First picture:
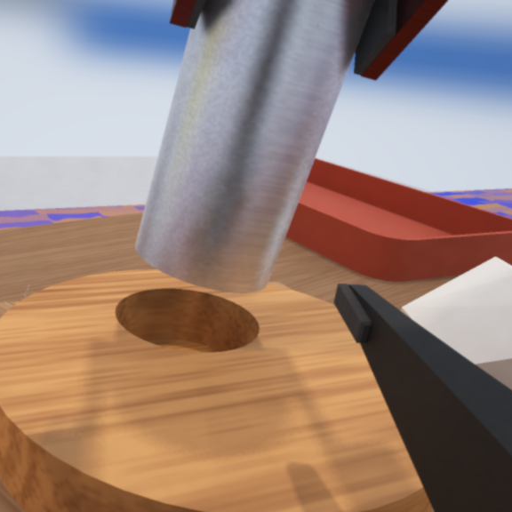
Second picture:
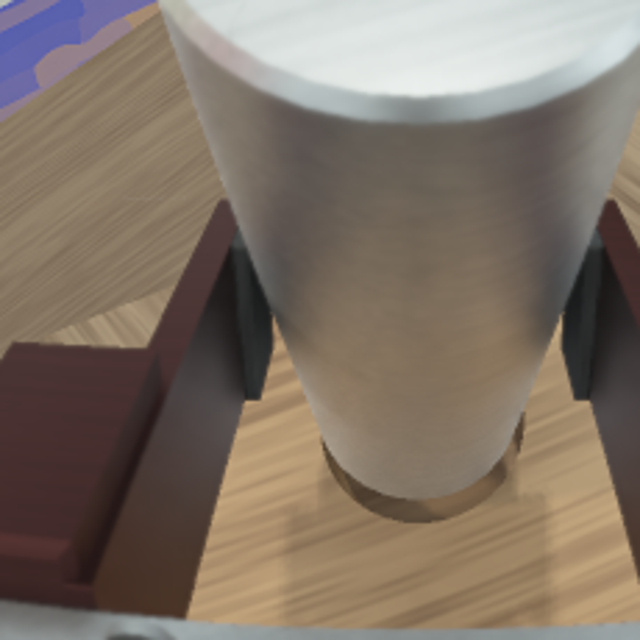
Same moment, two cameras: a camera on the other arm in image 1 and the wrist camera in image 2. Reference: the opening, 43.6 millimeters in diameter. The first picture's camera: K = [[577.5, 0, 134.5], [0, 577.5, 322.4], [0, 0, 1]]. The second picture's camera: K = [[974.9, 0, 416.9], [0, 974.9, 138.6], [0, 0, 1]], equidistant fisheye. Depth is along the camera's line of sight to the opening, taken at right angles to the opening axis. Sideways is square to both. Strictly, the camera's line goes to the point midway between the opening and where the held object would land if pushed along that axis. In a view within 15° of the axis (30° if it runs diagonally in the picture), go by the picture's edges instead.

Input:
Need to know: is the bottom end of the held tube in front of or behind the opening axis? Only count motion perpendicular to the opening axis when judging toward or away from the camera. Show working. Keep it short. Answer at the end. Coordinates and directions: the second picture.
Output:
The second picture: lower end at [417, 399], opening at [421, 422]
The first picture: lower end at [201, 261], opening at [186, 317]
Let g be the gap along the axis, d the offset away from the second picture's camera, and s the offset to the right in the second picture
s ≈ 1.6 mm
In the second picture it looks 4.2 mm out along the axis: 0.29 g + 0.96 d - 0.01 s = 4.2
In the first picture it looks 16.3 mm out along the axis: 0.91 g + 0.33 d + 0.26 s = 16.3
Solving: g = 17.8 mm, d = -1.0 mm
So: In front

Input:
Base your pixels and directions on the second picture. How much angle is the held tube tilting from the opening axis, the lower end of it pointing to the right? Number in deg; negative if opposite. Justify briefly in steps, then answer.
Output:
Lower end at [417, 399]
50 mm back along its center line: [417, 311]
If it were straight, that would be at [367, 308]
The difference has a component of 42.1 px to the right
At about 6.8 px/mm, that's 42.1 / 6.8 = 6.2 mm
Its rear end leans asin(6.2 / 50) = 7° that way, so its lower end points to the left
So: -7

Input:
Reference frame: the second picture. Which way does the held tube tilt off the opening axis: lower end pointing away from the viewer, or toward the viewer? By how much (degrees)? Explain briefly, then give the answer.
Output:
Lower end at [417, 399]
50 mm back along its center line: [417, 311]
If it were straight, that would be at [367, 308]
The difference has a component of 25.4 px toward the viewer
At about 6.25 px/mm, that's 25.4 / 6.25 = 4.1 mm
Its rear end leans asin(4.1 / 50) = 5° that way, so its lower end points away from the viewer
So: Away, 5 deg

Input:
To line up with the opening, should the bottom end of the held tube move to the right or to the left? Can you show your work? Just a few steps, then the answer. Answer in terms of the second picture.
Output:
Lower end at [417, 399], opening at [421, 422]
Gap along the axis ≈ 17.9 mm
Pushed straight in, it lands at [429, 422]
Its miss has a component of 7.8 px to the right
Scale that way ≈ 4.73 px/mm
Offset = 7.8 / 4.73 = 1.6 mm
So: Left
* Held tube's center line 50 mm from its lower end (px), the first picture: [258, 79]
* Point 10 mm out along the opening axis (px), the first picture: [191, 286]
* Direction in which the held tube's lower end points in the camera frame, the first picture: [-0.24, 0.87, 0.44]
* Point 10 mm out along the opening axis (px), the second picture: [413, 410]
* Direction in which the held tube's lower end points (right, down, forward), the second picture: [0.00, 0.51, 0.86]
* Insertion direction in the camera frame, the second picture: [0.15, 0.51, 0.85]
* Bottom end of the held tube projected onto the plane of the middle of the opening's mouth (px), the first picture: [193, 317]
